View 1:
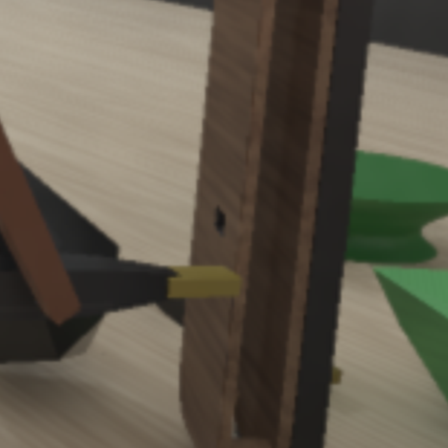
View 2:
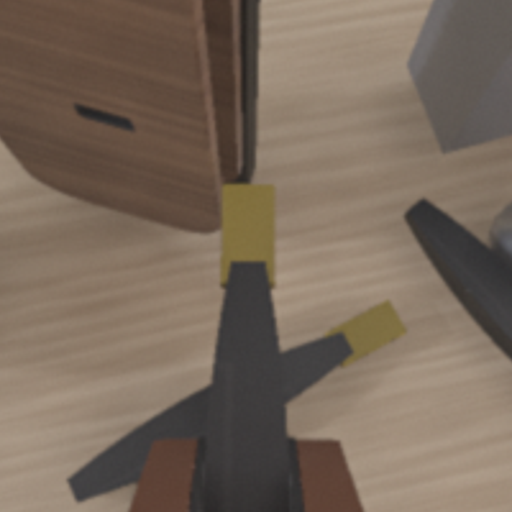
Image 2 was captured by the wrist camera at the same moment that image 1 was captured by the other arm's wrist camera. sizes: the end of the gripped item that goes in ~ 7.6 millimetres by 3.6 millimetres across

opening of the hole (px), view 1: [219, 221]
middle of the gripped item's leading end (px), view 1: [230, 280]
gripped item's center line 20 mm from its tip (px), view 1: [131, 283]
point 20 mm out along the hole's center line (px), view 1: [118, 215]
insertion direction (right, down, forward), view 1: [1.00, 0.06, 0.06]
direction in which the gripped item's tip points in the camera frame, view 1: [0.94, 0.03, 0.35]
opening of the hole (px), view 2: [104, 117]
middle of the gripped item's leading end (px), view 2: [248, 188]
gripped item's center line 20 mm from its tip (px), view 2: [247, 326]
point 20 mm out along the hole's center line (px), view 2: [50, 250]
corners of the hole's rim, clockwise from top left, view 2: [74, 103], [128, 119], [133, 131], [81, 116]
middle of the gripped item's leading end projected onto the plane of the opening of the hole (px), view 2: [253, 174]
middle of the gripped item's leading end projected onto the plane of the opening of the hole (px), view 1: [242, 281]
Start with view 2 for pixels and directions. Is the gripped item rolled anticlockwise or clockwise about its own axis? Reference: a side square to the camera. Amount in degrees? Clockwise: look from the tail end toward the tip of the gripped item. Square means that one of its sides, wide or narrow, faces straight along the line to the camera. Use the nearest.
0°
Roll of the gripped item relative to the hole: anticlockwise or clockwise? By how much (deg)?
0°
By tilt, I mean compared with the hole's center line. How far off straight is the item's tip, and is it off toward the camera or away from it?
5°, away from the camera
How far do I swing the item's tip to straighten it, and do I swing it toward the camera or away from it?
5°, toward the camera
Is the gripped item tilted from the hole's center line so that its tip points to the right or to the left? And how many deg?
16° left
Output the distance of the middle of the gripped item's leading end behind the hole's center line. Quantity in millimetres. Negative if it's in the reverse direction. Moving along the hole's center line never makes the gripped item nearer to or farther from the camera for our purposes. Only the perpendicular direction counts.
0
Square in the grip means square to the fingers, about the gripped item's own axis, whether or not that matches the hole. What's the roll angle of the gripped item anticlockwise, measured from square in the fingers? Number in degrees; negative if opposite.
0
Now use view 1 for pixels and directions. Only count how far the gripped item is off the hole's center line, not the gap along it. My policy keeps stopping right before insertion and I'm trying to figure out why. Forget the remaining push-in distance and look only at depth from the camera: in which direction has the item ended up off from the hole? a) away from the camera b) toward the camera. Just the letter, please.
b
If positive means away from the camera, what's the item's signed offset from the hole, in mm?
-20 mm
